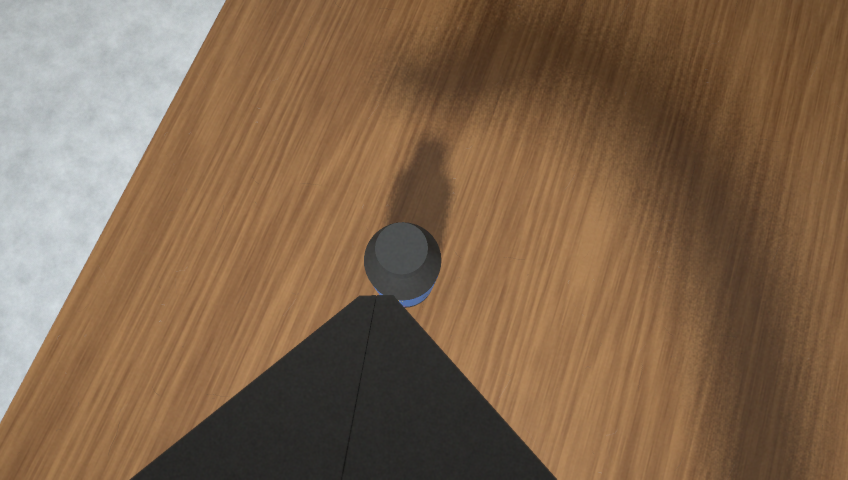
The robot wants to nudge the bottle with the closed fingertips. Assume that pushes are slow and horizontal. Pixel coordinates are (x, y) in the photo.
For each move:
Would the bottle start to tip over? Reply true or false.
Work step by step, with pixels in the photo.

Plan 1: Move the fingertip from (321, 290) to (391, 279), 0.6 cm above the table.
Center of mass: (403, 268)
The push is 0.6 cm up, and the edge of the base is 2.4 cm past the center of mass.
Tipping takes table friction over about 4.0, and most tables have less.
Answer: false
